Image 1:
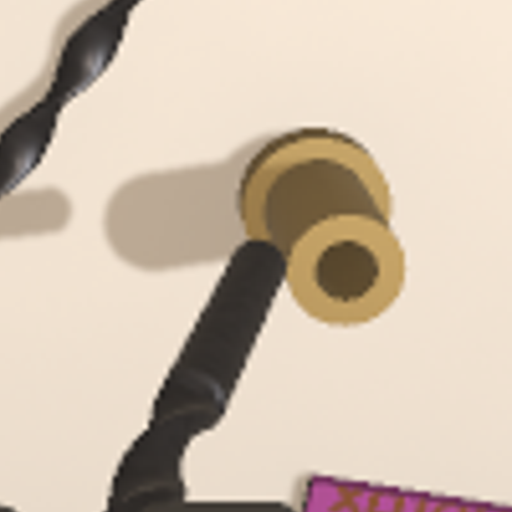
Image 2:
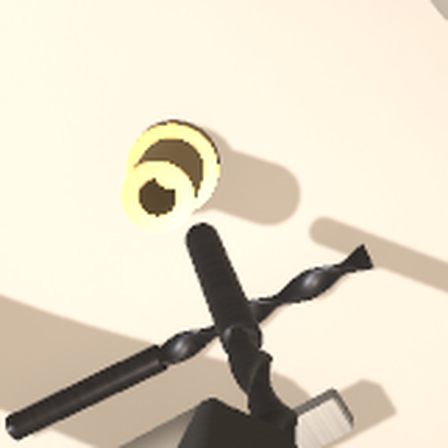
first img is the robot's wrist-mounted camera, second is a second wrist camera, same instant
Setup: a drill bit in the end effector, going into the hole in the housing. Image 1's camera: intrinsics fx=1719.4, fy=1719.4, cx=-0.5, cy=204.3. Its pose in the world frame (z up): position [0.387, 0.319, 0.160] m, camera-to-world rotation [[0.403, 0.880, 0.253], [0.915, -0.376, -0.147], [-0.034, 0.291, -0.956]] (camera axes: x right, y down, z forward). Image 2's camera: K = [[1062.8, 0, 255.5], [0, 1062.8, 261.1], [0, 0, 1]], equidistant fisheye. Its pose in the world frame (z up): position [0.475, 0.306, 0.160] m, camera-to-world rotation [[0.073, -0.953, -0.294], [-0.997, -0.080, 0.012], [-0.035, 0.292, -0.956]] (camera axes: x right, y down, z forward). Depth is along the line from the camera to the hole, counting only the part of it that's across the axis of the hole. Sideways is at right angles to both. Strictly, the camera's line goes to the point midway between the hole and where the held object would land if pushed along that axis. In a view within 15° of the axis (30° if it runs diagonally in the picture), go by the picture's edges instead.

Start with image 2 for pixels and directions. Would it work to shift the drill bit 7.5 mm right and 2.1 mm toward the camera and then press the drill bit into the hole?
Not yet. That move goes the wrong way. Tilt the drill bit's tail end 15° left, pivoting on its leading end. Shift the drill bit 7.5 mm left and 2.1 mm toward the camera. Then guide it straight in.
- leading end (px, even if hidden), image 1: (259, 263)
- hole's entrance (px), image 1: (346, 271)
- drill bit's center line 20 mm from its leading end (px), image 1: (216, 350)
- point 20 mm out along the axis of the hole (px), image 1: (389, 360)
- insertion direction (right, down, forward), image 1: [0.03, -0.29, 0.96]
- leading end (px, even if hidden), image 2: (201, 237)
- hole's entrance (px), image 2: (157, 197)
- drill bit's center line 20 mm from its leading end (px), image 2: (227, 302)
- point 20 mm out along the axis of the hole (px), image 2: (136, 237)
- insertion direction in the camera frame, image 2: [0.03, -0.29, 0.96]
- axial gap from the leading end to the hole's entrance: 2.6 mm
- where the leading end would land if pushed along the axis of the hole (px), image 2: (203, 232)
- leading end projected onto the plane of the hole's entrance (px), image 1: (256, 254)

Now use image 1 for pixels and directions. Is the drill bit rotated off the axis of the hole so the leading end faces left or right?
right

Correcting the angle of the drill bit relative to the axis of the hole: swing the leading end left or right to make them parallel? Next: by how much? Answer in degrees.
14° left
